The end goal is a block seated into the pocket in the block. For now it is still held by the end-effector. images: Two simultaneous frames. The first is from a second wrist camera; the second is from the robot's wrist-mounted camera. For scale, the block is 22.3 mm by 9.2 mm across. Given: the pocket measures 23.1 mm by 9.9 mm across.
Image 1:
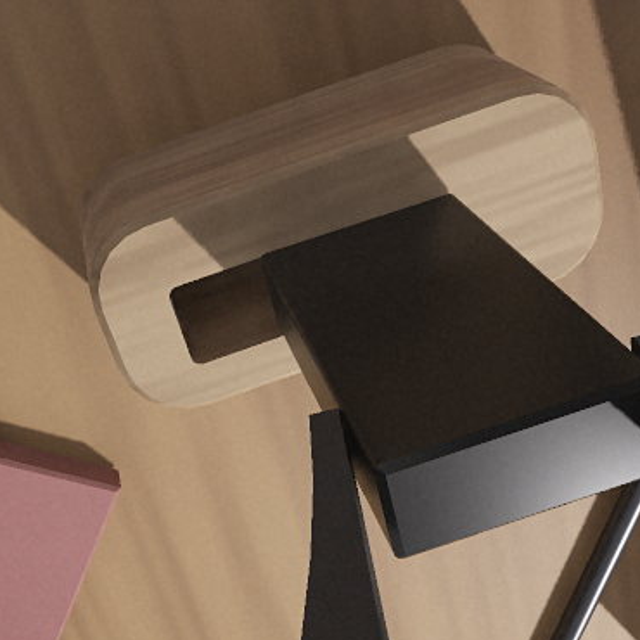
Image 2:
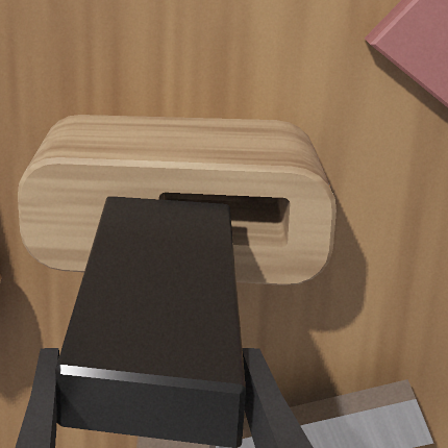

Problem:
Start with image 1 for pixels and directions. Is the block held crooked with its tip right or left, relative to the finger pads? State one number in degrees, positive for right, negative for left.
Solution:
-8.9

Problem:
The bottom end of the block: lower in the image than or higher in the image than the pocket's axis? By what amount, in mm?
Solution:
Higher, 3.5 mm

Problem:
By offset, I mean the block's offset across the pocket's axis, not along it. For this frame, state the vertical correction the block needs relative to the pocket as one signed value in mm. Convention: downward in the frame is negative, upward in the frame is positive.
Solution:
-3.5 mm

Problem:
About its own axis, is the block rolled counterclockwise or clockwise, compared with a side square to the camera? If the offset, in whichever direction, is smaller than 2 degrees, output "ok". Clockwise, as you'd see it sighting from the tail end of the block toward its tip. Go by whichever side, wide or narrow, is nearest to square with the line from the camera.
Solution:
Clockwise

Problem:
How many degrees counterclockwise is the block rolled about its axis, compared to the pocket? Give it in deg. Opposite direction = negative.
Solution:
-1.4

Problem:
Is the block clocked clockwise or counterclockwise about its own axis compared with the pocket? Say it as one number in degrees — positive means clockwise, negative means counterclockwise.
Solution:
1.4
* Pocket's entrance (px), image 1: [279, 294]
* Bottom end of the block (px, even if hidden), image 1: [363, 259]
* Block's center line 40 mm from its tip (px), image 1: [501, 437]
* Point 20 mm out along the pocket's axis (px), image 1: [321, 374]
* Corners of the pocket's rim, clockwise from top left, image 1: [166, 290], [367, 219], [386, 299], [194, 367]
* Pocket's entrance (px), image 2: [222, 219]
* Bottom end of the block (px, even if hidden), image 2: [166, 220]
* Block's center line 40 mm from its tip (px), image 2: [150, 377]
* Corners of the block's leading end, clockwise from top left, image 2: [110, 197], [225, 205], [223, 244], [110, 235]
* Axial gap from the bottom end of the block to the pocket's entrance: 0.1 mm
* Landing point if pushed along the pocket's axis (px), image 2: [166, 220]
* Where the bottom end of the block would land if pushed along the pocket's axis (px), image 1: [363, 259]

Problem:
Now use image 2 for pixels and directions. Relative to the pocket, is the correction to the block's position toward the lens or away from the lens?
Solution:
Toward the lens

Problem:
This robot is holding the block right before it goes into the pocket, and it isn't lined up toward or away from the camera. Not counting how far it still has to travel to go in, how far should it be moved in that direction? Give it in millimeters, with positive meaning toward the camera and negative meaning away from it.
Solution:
+0.7 mm

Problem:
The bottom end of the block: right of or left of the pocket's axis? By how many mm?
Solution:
Left, 10.1 mm
